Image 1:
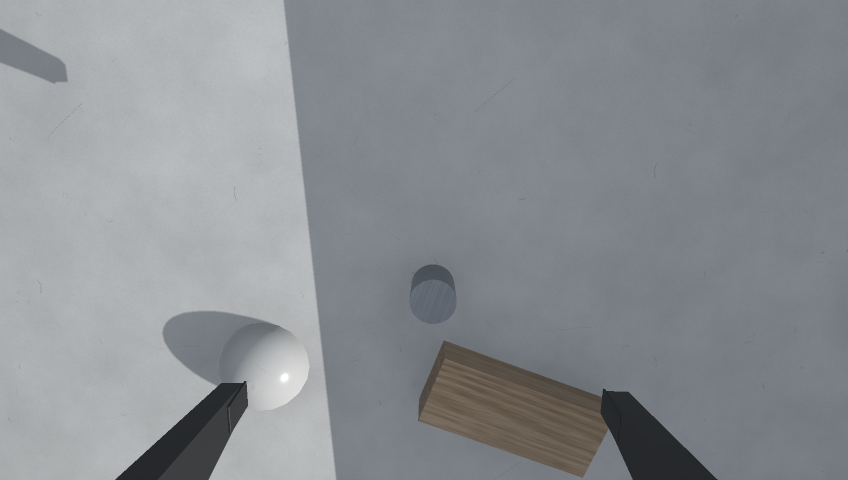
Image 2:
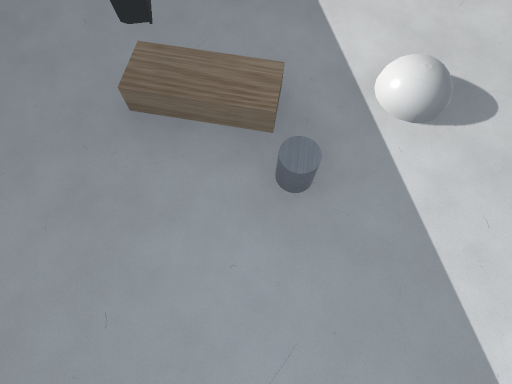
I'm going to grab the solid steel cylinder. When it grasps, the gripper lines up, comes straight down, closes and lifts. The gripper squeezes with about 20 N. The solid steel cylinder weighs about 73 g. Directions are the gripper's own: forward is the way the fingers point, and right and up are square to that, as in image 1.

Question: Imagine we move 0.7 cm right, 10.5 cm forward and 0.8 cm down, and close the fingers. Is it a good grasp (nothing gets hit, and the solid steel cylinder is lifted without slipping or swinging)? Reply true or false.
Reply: true

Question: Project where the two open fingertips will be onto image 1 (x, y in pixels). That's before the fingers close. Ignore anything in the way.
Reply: (330, 299) and (548, 303)

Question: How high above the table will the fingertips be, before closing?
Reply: 0.9 cm

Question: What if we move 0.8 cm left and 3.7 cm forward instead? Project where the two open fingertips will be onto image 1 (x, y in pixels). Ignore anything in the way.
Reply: (257, 342) and (549, 348)

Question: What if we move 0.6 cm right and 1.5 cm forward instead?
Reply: (279, 370) and (605, 377)

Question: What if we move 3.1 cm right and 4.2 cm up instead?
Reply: (345, 265) and (722, 273)

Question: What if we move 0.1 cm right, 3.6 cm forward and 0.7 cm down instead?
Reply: (282, 361) and (572, 367)

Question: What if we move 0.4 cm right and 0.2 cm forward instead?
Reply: (263, 389) and (612, 397)

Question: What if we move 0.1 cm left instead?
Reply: (244, 393) and (598, 400)

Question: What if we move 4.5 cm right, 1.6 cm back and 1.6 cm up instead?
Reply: (390, 373) and (791, 381)

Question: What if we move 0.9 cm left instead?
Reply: (218, 393) and (572, 400)
